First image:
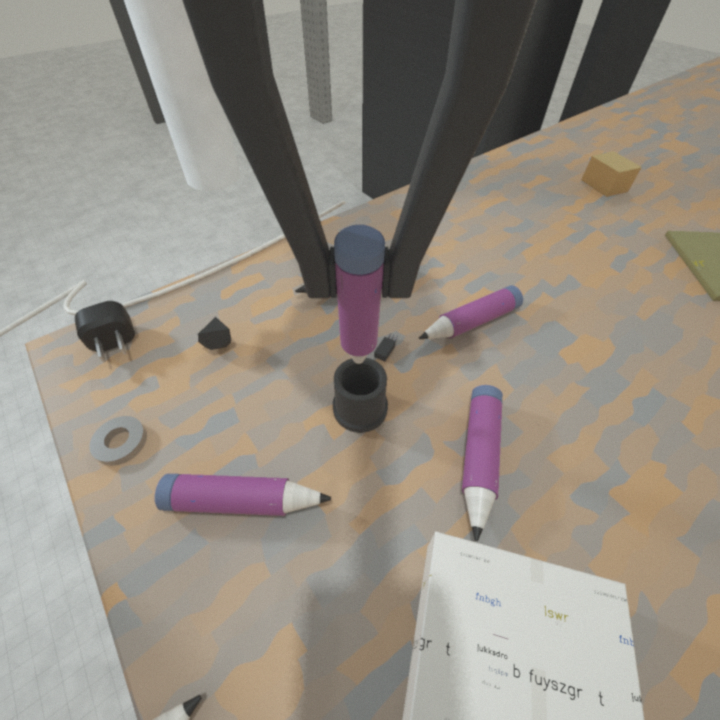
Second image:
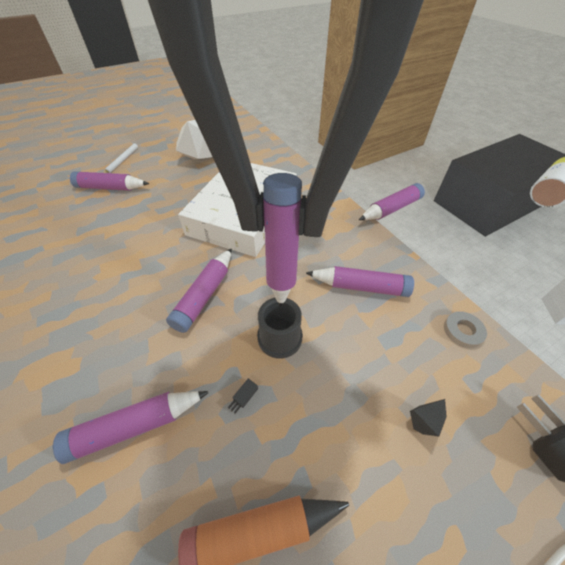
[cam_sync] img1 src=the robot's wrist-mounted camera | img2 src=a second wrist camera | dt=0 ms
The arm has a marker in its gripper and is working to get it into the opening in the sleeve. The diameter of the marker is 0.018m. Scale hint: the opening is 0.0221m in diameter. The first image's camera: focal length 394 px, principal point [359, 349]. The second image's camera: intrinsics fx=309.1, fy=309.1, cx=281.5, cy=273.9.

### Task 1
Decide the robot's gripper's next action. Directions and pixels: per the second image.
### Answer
Tilt the marker's top 7° toward the viewer, pivoting on its bottom. Then slide it straight in.
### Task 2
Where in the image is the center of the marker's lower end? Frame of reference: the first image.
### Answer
[358, 364]
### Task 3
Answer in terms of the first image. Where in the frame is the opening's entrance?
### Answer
[360, 377]
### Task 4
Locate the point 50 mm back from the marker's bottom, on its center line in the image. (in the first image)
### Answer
[359, 305]
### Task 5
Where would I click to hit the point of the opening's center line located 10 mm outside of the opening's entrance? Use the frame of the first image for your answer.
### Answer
[360, 366]
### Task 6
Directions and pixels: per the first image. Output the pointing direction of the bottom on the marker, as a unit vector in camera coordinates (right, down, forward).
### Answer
[-0.01, 0.53, 0.85]
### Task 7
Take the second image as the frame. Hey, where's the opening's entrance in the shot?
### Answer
[279, 314]
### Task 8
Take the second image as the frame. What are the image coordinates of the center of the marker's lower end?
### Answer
[280, 305]
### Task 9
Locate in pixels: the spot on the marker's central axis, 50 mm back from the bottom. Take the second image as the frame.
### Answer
[281, 244]
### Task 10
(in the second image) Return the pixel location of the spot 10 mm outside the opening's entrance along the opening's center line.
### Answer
[279, 306]
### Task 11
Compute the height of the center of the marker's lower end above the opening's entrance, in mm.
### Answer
11.5 mm
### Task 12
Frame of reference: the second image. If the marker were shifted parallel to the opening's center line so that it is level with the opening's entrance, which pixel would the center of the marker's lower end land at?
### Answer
[281, 315]
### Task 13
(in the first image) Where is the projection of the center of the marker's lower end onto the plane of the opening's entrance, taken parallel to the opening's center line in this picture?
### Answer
[358, 377]
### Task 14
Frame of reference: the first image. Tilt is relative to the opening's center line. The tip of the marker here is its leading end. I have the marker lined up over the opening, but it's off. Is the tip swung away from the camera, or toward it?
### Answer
Away from the camera.
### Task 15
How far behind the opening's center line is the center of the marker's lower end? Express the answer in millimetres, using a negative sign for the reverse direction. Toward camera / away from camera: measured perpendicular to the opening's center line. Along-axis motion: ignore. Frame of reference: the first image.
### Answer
0.4
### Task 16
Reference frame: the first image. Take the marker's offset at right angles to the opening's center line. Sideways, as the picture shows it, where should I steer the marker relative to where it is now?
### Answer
Further right
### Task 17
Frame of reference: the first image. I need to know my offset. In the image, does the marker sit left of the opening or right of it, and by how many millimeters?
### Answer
Left of it, 0.9 mm
